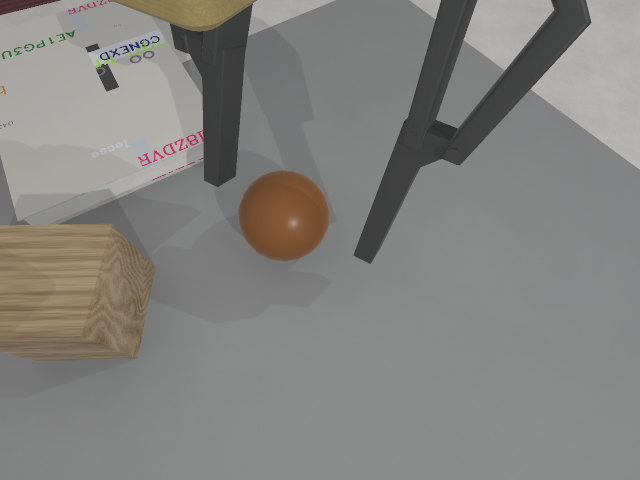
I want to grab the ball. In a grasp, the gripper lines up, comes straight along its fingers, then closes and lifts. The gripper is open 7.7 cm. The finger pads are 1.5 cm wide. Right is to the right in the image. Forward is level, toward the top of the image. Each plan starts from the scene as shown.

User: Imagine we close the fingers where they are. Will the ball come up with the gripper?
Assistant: Yes.

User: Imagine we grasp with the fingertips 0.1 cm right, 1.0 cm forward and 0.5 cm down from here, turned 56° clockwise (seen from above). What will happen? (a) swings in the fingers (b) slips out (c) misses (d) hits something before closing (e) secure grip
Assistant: e

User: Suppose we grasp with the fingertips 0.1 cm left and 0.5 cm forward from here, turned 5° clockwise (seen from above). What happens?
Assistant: It's held firmly, and lifts cleanly.
